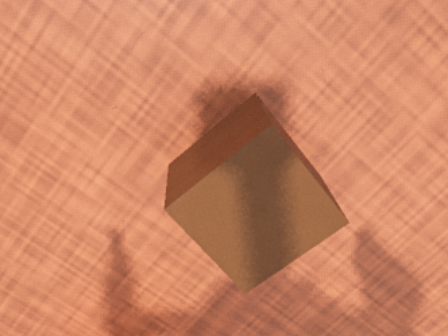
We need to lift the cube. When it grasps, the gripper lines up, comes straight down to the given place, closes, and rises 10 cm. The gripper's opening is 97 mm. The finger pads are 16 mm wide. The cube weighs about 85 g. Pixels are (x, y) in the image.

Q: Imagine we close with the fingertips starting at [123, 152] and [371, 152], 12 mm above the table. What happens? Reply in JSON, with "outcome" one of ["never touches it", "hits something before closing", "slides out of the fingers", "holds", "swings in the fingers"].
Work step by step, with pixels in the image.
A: Way in: clear.
The fingers overlap it by 34 mm from their tips.
Width at the pads: 59 mm
Once gripped, the pads press on it about 15° from head-on.
Weight: about 85 g
Center of mass: [250, 190], 11 mm horizontally from the middle of where it's gripped
The pads can hold that.
Answer: {"outcome": "holds"}
